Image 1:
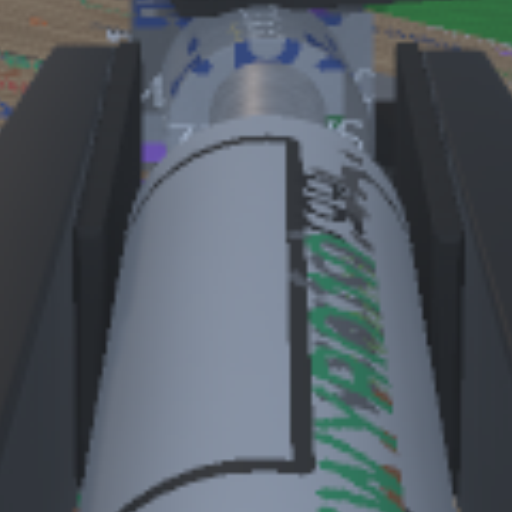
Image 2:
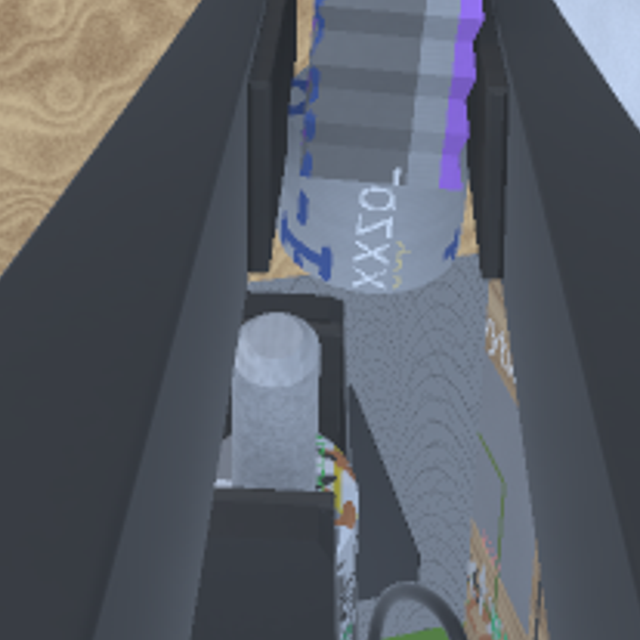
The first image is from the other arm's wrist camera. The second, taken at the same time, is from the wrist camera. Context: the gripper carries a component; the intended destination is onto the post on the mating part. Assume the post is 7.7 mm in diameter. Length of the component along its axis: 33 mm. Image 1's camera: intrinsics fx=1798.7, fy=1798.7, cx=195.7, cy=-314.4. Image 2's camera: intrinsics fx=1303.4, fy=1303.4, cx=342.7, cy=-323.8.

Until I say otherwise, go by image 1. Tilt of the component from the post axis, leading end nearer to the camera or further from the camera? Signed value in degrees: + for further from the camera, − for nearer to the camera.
-3
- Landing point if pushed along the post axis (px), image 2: (362, 341)
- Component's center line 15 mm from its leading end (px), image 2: (384, 70)
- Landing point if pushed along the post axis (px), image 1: (268, 216)
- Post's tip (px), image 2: (275, 336)
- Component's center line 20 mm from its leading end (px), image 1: (246, 57)
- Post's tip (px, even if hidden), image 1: (267, 108)
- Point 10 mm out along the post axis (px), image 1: (267, 54)
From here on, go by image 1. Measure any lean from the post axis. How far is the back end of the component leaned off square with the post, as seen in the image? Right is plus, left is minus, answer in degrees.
-5°
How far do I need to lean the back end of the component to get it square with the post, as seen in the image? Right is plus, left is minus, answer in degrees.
5°
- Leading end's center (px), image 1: (269, 140)
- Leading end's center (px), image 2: (367, 228)
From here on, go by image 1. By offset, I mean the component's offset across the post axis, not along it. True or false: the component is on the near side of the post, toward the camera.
False
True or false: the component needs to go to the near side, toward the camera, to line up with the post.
True
